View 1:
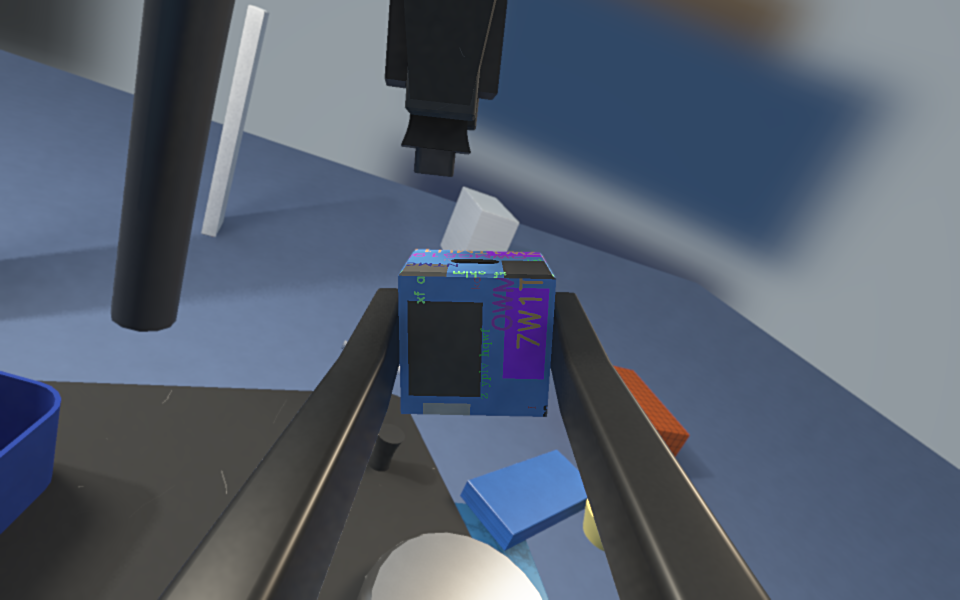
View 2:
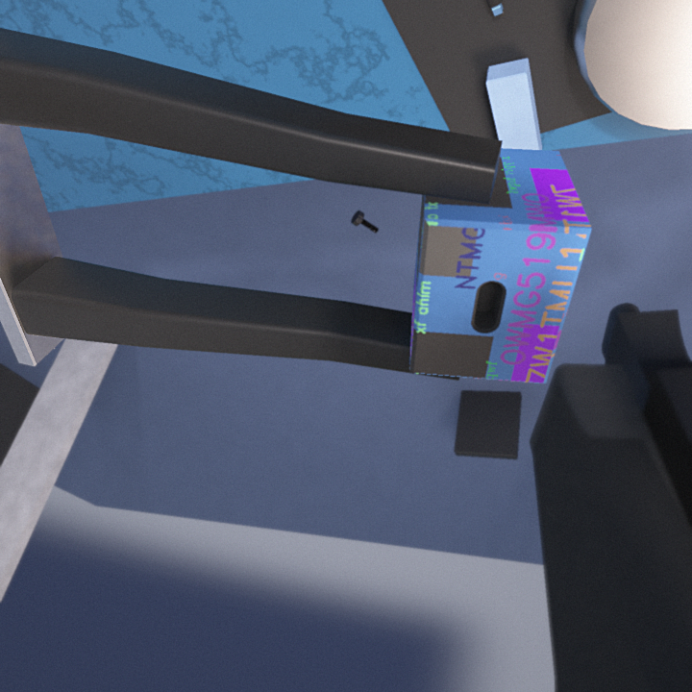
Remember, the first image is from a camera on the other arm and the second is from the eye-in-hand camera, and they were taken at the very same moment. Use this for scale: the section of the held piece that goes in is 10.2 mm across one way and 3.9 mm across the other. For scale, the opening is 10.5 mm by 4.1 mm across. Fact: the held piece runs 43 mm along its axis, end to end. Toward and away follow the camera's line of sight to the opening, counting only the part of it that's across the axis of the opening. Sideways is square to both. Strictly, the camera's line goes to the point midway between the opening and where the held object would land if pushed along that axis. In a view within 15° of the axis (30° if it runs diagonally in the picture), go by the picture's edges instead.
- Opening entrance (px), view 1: [475, 261]
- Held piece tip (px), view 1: [433, 175]
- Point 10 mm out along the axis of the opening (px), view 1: [475, 219]
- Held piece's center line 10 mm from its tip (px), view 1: [437, 134]
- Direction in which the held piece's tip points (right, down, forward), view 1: [-0.11, 0.97, 0.20]
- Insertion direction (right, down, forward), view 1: [-0.02, 0.96, 0.28]
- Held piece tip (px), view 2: [618, 329]
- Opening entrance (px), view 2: [488, 307]
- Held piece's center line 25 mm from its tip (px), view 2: [685, 479]
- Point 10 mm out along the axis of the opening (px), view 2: [492, 342]
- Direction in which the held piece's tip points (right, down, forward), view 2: [0.03, -0.69, 0.72]
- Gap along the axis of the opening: 19.1 mm
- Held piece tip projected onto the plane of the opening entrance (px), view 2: [591, 259]
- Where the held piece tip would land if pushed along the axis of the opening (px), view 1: [433, 248]
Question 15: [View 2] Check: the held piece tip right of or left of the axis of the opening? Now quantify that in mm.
Right, 18.3 mm
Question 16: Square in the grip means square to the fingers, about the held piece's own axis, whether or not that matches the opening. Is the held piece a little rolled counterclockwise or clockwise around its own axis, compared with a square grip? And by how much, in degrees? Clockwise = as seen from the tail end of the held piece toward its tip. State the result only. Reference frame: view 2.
Counterclockwise, 7°
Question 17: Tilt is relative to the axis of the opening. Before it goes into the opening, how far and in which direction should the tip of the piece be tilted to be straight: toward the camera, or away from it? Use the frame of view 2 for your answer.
6° away from the camera
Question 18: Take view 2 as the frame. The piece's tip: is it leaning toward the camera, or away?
toward
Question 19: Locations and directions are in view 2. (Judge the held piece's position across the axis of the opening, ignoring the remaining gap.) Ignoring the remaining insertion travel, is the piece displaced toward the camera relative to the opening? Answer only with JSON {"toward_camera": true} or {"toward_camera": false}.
{"toward_camera": true}
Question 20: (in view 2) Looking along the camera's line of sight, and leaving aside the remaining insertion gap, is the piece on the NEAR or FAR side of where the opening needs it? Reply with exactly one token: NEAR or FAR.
NEAR
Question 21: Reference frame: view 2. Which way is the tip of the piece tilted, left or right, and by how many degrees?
Left, 3 degrees
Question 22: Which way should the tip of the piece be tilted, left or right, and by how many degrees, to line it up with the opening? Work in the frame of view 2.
Right, 3 degrees
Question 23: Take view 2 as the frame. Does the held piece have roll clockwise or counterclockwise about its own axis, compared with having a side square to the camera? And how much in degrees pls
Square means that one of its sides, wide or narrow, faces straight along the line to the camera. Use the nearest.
Clockwise, 26°
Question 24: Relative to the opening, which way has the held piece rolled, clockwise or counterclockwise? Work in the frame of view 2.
Counterclockwise
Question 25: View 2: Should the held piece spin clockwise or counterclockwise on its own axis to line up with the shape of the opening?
Clockwise
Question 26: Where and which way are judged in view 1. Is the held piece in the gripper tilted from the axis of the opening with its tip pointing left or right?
Left
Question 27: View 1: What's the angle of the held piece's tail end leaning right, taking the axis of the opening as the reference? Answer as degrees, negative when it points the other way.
5
